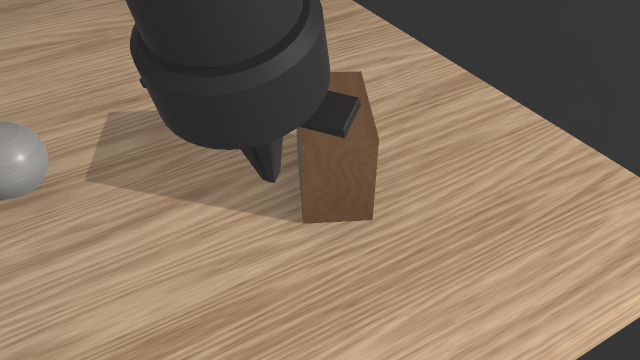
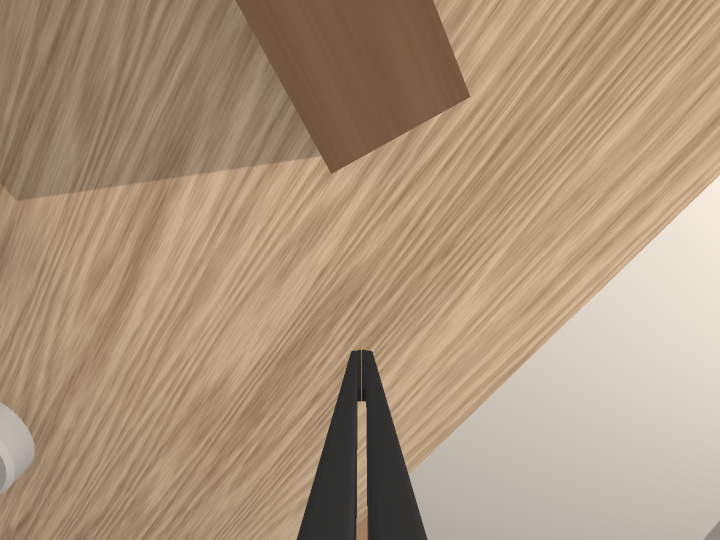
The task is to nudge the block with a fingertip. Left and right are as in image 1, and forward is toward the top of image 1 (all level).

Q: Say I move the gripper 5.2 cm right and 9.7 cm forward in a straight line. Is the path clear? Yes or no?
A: Yes
